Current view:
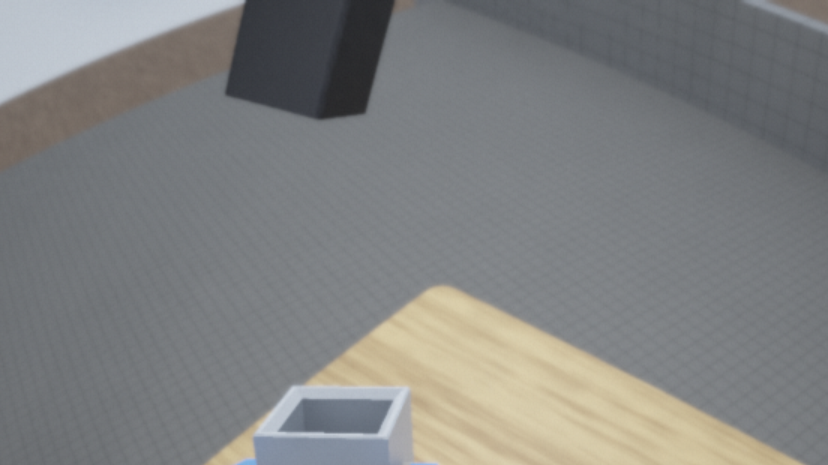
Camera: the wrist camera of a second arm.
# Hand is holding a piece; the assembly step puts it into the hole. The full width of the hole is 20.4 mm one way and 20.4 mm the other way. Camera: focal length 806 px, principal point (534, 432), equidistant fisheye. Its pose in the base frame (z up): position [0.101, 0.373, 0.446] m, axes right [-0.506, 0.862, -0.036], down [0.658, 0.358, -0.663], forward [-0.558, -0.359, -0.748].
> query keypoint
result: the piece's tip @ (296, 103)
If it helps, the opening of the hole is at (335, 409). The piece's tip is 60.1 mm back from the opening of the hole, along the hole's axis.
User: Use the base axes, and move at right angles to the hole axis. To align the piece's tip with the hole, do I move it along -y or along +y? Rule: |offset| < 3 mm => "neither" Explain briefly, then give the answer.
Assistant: Move right ≈ 4.0 mm, along [-0.69, 0.71, -0.16]
Move to the far side ≈ 1.8 mm, along [-0.61, -0.69, -0.39]
y: 4.0 × 0.71 + 1.8 × -0.69 = 1.6 mm
Answer: neither
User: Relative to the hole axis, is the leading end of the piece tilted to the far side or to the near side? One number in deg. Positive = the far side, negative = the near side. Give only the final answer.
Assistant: +9
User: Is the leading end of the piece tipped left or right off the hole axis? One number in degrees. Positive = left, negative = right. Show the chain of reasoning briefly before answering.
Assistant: Leading end at (296, 103)
10 mm back along its center line: (309, 50)
If it were straight, that would be at (295, 49)
The difference has a component of 13.6 px right
At about 5.61 px/mm, that's 13.6 / 5.61 = 2.4 mm
Its back end leans asin(2.4 / 10) = 14° that way, so its leading end points left
Answer: +14
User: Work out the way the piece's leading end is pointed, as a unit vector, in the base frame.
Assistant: [0.44, -0.11, -0.89]
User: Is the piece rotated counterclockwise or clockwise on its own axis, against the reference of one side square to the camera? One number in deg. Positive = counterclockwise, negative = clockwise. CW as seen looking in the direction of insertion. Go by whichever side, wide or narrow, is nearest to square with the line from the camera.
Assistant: -28
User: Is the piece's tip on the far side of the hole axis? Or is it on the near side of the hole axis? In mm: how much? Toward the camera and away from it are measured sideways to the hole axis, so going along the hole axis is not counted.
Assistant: near side, 1.8 mm
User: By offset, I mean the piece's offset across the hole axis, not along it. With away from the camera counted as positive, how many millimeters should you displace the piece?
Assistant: 1.8 mm
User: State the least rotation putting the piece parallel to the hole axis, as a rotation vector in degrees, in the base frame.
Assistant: [15, 3, 7]
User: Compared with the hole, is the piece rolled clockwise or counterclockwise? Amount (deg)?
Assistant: clockwise, 12°
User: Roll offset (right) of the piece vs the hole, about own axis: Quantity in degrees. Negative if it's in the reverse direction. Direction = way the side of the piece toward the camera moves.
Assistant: -12
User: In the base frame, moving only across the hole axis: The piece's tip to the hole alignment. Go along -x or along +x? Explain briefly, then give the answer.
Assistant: Move right ≈ 4.0 mm, along [-0.69, 0.71, -0.16]
Move to the far side ≈ 1.8 mm, along [-0.61, -0.69, -0.39]
x: 4.0 × -0.69 + 1.8 × -0.61 = -3.9 mm
Answer: -x
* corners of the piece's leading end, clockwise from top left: (221, 94), (278, 89), (368, 113), (319, 120)
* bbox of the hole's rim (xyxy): [272, 390, 393, 430]
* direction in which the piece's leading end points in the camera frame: [-0.29, 0.84, 0.46]
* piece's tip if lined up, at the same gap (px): (318, 102)
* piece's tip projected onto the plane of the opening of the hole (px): (316, 414)
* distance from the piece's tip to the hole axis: 4.3 mm
